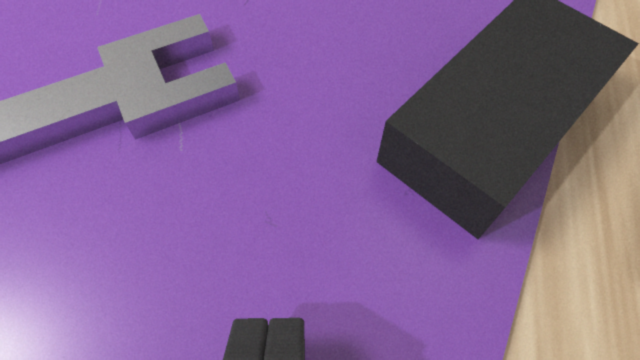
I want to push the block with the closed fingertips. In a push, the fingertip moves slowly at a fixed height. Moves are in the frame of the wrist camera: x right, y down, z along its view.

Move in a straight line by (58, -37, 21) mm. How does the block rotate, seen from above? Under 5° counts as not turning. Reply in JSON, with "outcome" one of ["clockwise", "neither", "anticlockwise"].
{"outcome": "anticlockwise"}
